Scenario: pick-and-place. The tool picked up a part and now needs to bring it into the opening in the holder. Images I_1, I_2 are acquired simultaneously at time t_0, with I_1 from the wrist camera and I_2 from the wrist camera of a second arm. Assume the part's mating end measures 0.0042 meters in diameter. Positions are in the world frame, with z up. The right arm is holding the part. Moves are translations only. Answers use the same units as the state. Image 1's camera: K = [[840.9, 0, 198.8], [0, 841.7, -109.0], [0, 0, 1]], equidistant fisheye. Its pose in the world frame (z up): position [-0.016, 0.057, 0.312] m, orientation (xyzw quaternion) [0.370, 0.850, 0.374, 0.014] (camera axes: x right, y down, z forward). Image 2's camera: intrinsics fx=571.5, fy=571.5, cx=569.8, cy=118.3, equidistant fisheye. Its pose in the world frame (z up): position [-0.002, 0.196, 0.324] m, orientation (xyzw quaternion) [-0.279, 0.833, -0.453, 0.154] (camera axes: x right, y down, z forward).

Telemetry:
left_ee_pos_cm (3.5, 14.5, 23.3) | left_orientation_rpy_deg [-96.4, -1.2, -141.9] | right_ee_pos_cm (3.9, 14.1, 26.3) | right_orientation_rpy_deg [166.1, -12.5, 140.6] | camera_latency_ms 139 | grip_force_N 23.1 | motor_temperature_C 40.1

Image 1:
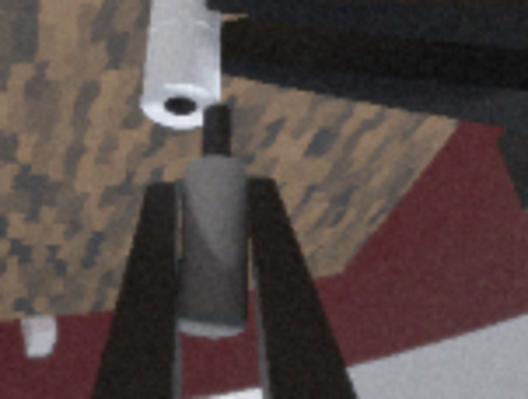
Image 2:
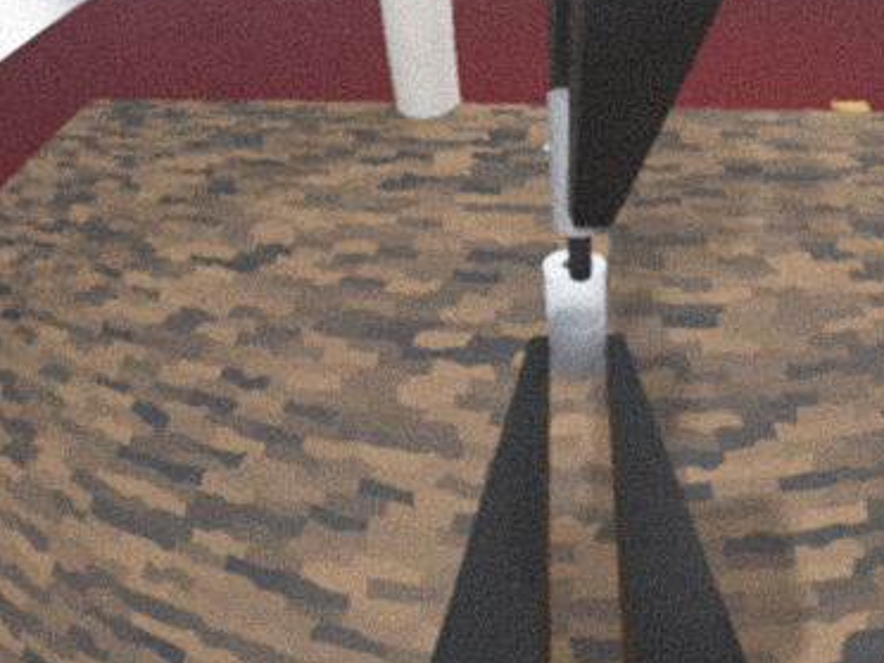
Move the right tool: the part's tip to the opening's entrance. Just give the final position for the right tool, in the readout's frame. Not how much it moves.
(4.3, 13.8, 26.1)
